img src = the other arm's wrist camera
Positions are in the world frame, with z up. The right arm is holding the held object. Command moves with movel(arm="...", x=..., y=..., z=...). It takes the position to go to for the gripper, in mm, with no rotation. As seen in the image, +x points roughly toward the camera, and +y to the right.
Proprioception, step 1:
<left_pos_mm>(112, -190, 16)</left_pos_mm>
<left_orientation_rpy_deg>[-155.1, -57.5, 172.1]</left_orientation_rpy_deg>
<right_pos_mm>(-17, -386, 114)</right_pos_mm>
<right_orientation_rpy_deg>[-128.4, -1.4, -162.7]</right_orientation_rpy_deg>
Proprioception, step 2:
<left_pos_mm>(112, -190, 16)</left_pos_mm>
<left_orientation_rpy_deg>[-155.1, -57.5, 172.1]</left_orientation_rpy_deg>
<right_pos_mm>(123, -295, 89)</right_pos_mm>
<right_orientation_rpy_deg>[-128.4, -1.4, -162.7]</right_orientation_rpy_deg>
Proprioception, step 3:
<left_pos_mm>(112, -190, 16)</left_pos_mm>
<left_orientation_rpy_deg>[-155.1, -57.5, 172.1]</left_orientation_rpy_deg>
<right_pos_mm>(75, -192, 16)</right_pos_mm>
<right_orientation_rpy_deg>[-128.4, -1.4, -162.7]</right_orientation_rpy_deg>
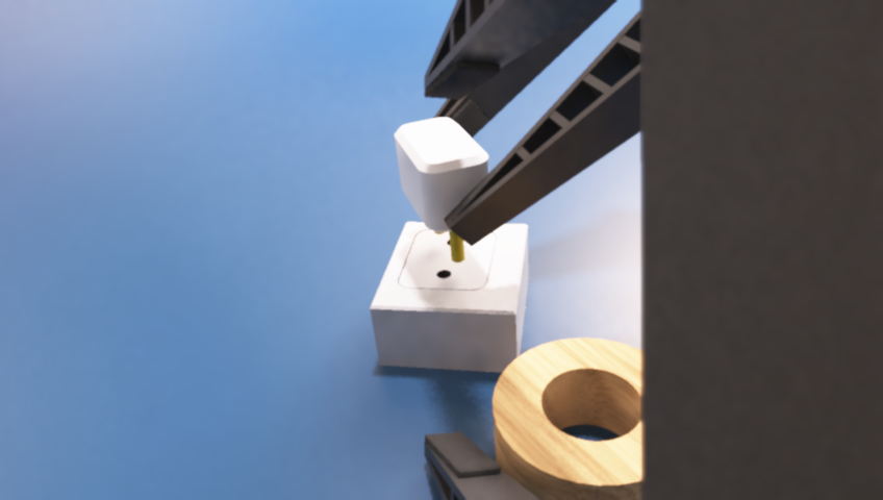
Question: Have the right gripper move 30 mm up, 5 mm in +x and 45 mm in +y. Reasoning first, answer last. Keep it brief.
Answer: Now at (75, -192, 16)
Move by (5, 45, 30)
x: 75 + 5 = 80
y: -192 + 45 = -147
z: 16 + 30 = 46
Answer: movel(arm="right", x=80, y=-147, z=46)
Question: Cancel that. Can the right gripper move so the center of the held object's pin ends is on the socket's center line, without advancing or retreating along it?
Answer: movel(arm="right", x=76, y=-192, z=16)
